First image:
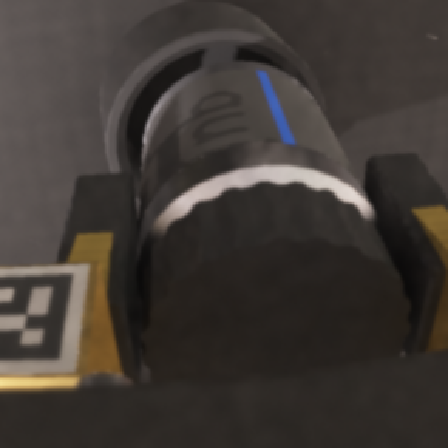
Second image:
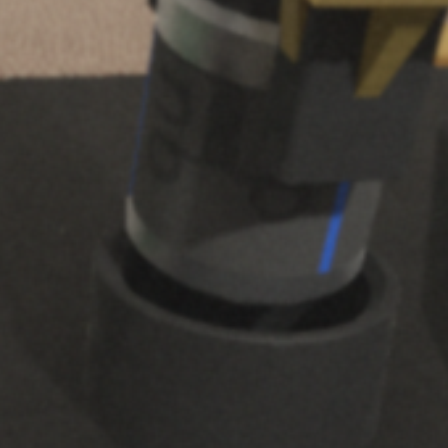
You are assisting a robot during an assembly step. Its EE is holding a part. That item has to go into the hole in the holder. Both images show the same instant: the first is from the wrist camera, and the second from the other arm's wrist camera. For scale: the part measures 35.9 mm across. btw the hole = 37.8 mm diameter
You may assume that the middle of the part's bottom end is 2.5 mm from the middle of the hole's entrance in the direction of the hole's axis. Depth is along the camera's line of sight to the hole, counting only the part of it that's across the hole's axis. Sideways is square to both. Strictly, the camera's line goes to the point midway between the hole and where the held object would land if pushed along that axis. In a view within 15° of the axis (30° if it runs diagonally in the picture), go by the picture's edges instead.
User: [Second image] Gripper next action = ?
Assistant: Swing the part's rear end 4° to the left and 8° further from the camera, pivoting on its leading end. Shift the part 1.1 mm to the right and 2.1 mm nearer to the camera. Then slide it straight in.
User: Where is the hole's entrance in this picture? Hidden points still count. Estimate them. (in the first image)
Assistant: (220, 139)
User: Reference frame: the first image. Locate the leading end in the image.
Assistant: (234, 143)
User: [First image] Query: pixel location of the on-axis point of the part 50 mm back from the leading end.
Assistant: (274, 321)
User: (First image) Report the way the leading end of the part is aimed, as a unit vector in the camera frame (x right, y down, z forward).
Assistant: [-0.11, -0.49, 0.86]
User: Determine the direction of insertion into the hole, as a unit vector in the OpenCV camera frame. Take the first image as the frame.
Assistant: [-0.26, -0.48, 0.84]
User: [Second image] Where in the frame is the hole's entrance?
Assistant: (247, 263)
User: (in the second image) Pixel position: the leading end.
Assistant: (242, 241)
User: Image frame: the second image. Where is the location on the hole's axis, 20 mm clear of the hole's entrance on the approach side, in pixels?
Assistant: (263, 138)
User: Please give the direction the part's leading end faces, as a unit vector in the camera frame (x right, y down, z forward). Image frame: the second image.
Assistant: [-0.15, 0.87, 0.47]
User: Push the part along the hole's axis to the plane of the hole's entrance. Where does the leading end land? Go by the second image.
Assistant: (240, 256)
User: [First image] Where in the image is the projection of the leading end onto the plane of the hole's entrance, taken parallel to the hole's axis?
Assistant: (231, 137)
